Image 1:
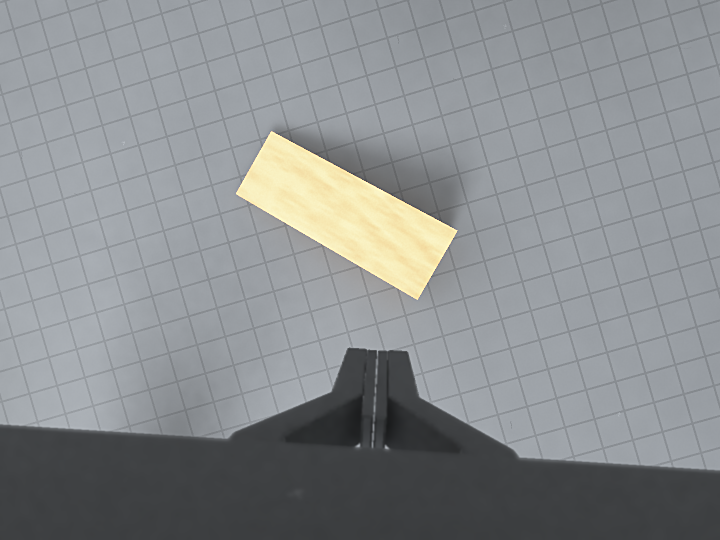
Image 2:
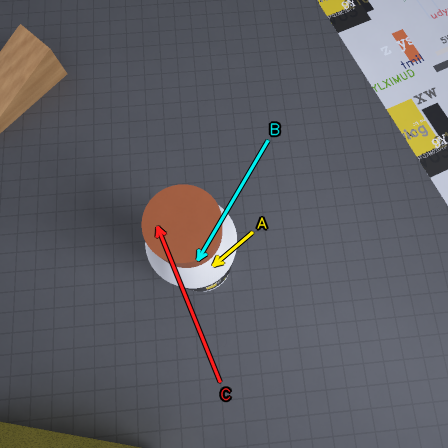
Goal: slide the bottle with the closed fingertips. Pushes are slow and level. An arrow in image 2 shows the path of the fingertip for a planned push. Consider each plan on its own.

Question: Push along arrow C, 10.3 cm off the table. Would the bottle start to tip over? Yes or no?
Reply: Yes

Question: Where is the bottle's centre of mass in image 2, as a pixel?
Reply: (196, 250)

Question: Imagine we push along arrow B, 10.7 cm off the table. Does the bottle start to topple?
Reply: Yes
